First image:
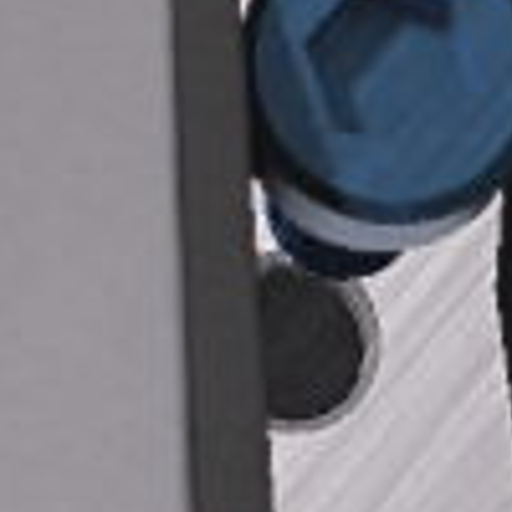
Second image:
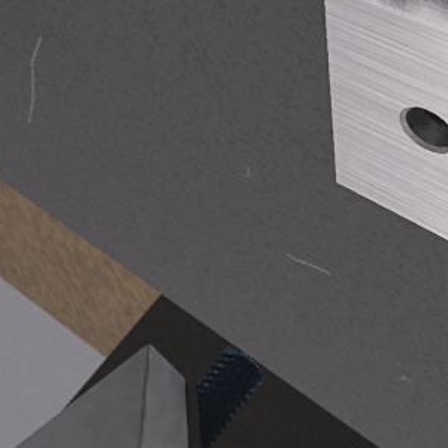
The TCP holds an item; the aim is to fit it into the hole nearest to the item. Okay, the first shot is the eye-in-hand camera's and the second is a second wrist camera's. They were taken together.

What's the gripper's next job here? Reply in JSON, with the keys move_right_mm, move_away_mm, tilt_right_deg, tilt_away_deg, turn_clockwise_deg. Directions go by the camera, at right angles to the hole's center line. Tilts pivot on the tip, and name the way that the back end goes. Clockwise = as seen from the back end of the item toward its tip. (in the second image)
{"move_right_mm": 0.0, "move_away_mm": -0.2, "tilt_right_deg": 0, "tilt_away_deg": 0, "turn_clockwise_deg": 0}
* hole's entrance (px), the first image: [292, 339]
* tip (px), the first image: [341, 200]
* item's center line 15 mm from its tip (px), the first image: [368, 126]
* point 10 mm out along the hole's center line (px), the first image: [302, 312]
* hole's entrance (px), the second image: [427, 130]
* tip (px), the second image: [245, 362]
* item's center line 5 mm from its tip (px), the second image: [220, 395]
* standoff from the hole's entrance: 40.4 mm
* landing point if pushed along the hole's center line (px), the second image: [427, 131]
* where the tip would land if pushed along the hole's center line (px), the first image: [290, 336]

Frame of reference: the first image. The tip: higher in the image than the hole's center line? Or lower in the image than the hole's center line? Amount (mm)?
0.1 mm higher

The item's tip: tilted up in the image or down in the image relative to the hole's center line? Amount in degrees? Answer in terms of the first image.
0°
